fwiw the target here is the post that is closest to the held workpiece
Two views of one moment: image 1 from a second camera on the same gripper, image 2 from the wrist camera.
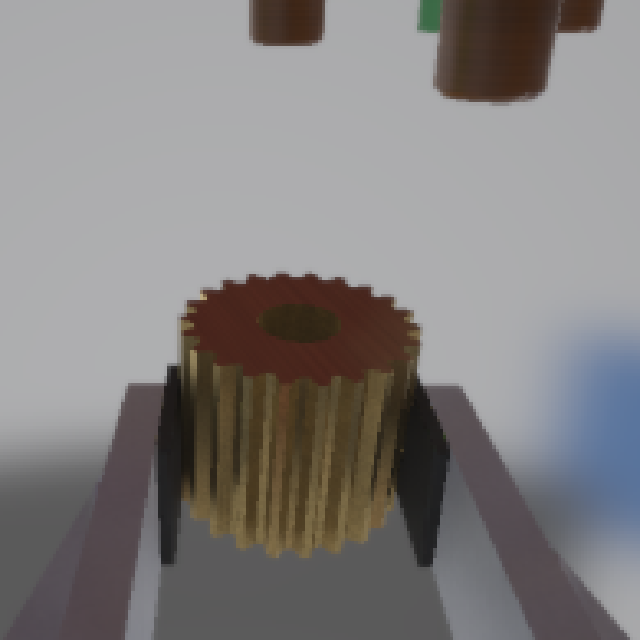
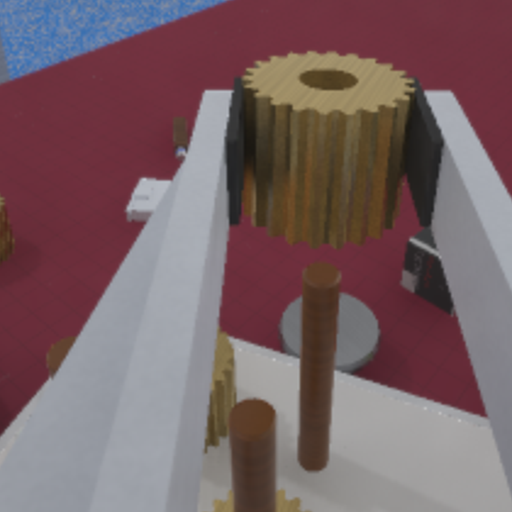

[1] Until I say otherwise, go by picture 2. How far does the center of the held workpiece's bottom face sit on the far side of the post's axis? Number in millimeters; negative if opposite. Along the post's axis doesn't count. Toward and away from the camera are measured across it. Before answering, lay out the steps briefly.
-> Picture 2: leading end at (320, 202), post at (321, 273)
Picture 1: leading end at (299, 322), post at (285, 42)
Let g be the gap along the axis, d the offset away from picture 2's camera, and s the offset to the right in picture 2
s ≈ -0.9 mm
In picture 2 it looks 11.9 mm out along the axis: 0.74 g + 0.68 d = 11.9
In picture 1 it looks 28.4 mm out along the axis: 0.99 g - 0.1 d + 0.01 s = 28.4
Solving: g = 27.4 mm, d = -12.4 mm
Final answer: -12.4
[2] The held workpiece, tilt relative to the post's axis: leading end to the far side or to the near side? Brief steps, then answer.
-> If it were straight, the held workpiece would be seen about 53° from end-on
It's seen about 58° from end-on
Its rear end leans 58 - 53 = 5° to the far side, so its leading end points to the near side
Final answer: Near side
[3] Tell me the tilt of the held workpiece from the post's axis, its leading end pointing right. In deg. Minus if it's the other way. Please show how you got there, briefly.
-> Leading end at (320, 202)
20 mm back along its center line: (327, 96)
If it were straight, that would be at (324, 100)
The difference has a component of 2.5 px right
At about 6.31 px/mm, that's 2.5 / 6.31 = 0.4 mm
Its rear end leans asin(0.4 / 20) = 1° that way, so its leading end points left
Final answer: -1
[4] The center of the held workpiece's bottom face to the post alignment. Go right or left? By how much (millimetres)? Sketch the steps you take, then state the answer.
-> Leading end at (320, 202), post at (321, 273)
Gap along the axis ≈ 27.3 mm
Pushed straight on, it lands at (315, 316)
Its miss has a component of 4.6 px left
Scale that way ≈ 4.95 px/mm
Offset = 4.6 / 4.95 = 0.9 mm
Final answer: Right, 0.9 mm
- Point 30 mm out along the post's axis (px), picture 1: (277, 304)
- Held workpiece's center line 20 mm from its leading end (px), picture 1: (287, 466)
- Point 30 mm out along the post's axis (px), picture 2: (327, 152)
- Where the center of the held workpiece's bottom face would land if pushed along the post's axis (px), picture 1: (312, 57)
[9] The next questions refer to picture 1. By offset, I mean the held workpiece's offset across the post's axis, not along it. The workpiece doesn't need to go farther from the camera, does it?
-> Yes, it does.
